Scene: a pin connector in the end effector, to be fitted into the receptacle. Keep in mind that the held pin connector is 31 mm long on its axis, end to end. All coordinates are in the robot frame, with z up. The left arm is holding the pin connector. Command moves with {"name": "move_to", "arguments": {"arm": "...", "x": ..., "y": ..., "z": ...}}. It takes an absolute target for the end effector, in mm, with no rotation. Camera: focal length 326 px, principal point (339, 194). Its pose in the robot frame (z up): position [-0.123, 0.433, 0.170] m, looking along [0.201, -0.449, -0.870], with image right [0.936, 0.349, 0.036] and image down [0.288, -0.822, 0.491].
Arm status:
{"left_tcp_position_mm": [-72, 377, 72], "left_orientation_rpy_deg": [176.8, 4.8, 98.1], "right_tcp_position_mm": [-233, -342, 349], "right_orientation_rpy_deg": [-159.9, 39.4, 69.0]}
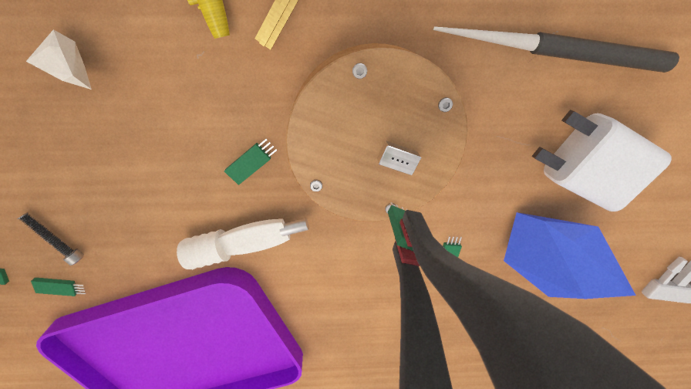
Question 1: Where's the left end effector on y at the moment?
377

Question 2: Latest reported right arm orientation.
[-159.9, 39.4, 69.0]

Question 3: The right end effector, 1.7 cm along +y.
{"name": "move_to", "arguments": {"arm": "right", "x": -233, "y": -325, "z": 349}}

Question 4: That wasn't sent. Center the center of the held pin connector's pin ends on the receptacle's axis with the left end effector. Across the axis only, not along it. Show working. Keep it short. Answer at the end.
Now at [-72, 377, 72]
Move by [0, 12, 0]
x: -72 + 0 = -72
y: 377 + 12 = 389
z: 72 + 0 = 72
So: {"name": "move_to", "arguments": {"arm": "left", "x": -72, "y": 389, "z": 72}}
